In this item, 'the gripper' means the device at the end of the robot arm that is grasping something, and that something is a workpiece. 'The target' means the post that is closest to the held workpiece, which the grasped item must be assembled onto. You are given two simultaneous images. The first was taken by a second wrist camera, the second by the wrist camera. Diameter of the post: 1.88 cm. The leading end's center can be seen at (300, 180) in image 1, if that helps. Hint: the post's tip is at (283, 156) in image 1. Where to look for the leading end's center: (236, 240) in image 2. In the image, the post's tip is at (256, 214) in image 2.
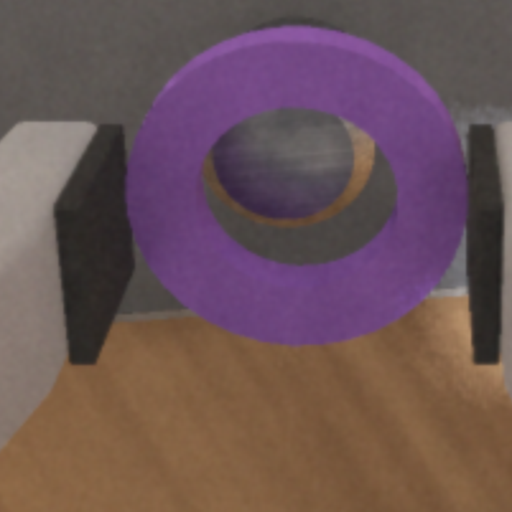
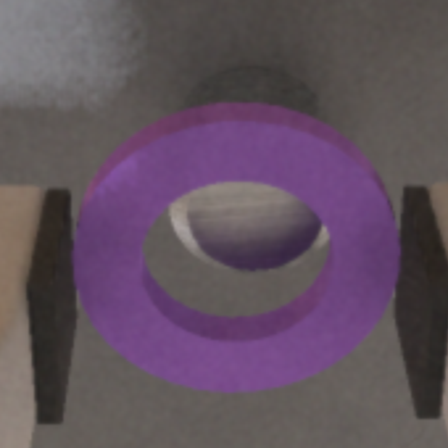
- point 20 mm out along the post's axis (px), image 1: (260, 257)
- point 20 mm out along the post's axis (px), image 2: (264, 332)
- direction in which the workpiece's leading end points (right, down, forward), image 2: [-0.04, -0.44, 0.90]
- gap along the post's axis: 5.1 mm
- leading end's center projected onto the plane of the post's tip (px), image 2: (235, 214)
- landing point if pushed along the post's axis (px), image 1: (305, 157)
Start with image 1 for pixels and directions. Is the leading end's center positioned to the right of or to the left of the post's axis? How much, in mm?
right, 2.2 mm
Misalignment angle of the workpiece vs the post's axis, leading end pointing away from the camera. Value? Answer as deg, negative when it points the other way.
0
